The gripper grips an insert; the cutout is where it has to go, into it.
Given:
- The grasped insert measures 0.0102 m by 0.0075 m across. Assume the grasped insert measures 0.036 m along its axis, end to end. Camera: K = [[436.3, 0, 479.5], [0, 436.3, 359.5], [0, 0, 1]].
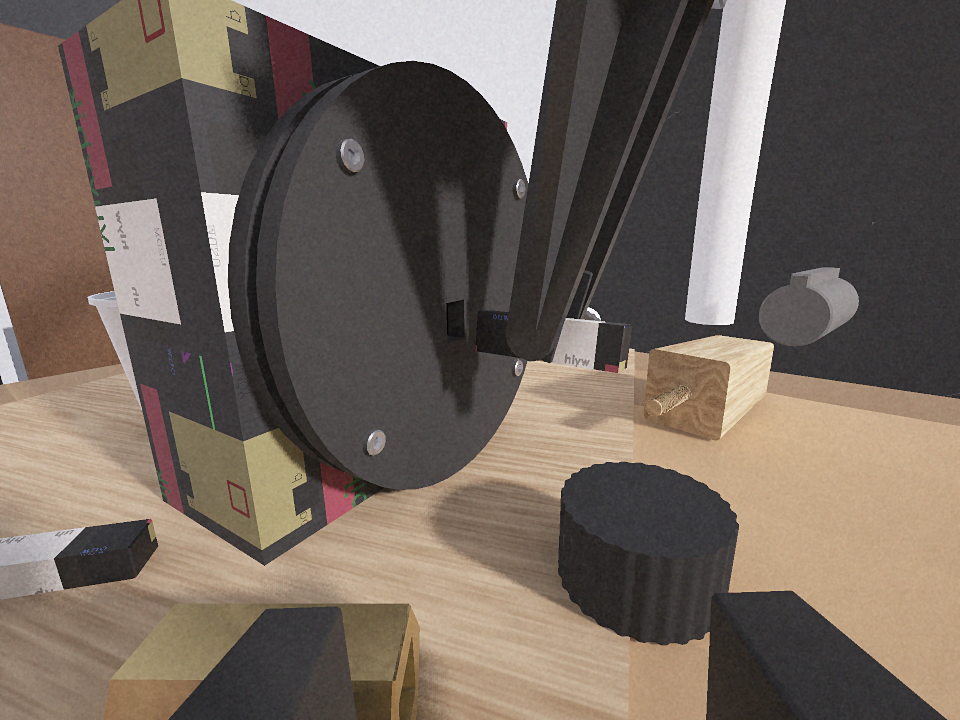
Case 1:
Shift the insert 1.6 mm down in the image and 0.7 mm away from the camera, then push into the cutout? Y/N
No. That move goes the wrong way. Tilt the insert's back end 3 degrees toward the camera, pivoting on its tip. Twist it 7 degrees counterclockwise, as seen from its back end. Move the insert 1.6 mm up in the image and 0.7 mm away from the camera. Then guide it straight in.

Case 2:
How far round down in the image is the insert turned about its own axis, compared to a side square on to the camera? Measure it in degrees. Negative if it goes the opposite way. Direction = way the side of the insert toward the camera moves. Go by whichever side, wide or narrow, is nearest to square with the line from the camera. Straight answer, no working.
6

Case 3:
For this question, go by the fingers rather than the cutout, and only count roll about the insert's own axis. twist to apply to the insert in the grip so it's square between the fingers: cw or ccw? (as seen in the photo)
ccw

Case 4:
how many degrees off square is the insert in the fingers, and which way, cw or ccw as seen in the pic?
11° cw

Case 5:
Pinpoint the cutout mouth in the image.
(455, 321)

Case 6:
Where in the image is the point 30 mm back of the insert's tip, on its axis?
(598, 344)

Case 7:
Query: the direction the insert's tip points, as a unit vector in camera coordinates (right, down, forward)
[-0.87, -0.14, 0.48]

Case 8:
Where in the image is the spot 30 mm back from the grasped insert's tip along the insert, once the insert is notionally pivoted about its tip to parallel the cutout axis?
(597, 343)

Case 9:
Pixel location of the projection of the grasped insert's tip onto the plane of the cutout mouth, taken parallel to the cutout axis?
(453, 327)

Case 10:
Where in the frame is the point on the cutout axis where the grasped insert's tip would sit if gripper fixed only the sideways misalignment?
(485, 324)
